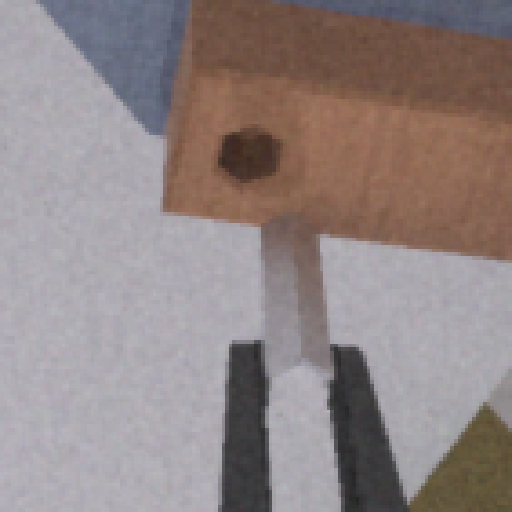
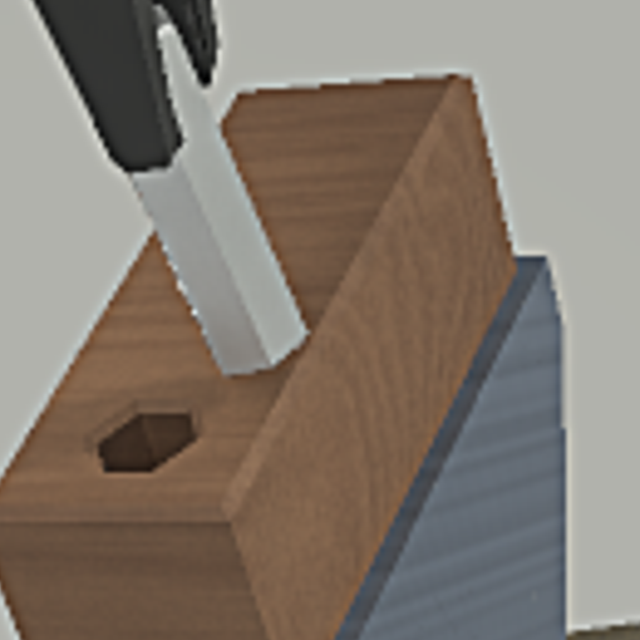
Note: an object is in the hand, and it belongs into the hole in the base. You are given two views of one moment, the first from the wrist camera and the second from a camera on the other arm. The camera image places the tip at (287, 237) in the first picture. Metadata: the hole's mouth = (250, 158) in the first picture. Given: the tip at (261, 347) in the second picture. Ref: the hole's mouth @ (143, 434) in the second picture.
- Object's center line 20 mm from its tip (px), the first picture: (294, 327)
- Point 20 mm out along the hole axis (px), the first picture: (255, 252)
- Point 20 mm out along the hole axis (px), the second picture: (78, 245)
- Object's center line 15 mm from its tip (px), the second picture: (198, 208)
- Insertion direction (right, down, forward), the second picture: [0.31, 0.67, 0.67]
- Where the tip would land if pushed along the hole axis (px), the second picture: (271, 382)
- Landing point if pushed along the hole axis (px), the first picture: (286, 220)

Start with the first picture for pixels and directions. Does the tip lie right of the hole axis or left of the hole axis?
Right

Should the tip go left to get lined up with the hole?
Yes

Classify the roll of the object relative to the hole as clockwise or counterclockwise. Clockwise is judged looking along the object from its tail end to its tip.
Counterclockwise

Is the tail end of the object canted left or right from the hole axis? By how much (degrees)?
0.9° left

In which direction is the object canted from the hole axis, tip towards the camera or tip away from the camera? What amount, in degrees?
6.1° away

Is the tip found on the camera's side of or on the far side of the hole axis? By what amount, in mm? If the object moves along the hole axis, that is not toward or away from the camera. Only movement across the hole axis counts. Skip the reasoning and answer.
11.4 mm to the far side

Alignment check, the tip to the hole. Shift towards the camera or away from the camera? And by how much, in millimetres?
11.4 mm towards

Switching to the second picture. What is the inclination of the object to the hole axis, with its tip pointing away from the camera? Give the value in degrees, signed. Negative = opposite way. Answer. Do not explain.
-0.8
